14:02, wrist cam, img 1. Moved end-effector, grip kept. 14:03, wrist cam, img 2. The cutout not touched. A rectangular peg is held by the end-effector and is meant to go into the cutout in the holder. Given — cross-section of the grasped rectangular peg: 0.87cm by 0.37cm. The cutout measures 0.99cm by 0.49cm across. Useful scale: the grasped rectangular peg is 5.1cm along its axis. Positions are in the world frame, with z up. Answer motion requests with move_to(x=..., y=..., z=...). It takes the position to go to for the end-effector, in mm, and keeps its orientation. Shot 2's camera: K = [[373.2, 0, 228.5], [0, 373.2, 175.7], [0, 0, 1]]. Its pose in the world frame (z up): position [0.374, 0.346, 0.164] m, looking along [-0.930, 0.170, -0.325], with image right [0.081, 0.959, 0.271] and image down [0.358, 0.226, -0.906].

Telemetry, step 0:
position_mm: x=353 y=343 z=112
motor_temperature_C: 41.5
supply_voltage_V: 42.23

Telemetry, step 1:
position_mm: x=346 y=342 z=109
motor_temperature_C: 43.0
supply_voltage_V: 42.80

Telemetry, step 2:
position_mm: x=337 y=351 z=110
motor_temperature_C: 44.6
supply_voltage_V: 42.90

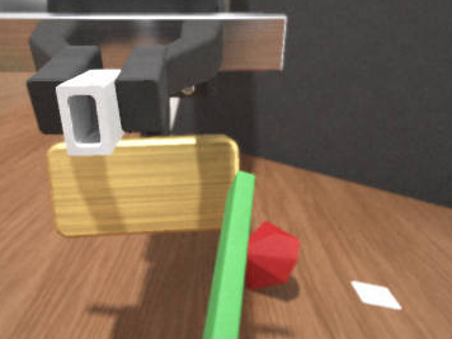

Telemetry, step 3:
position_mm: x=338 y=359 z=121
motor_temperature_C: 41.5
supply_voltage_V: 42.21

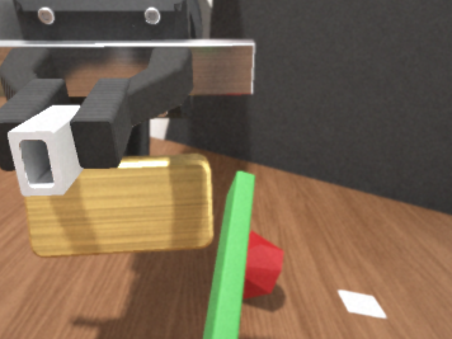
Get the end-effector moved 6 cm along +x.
move_to(x=398, y=359, z=121)
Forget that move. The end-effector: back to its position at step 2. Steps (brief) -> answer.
Now at x=338 y=359 z=121
Move by x=-1 y=-8 z=-11
x: 338 - 1 = 337
y: 359 - 8 = 351
z: 121 - 11 = 110
Answer: move_to(x=337, y=351, z=110)
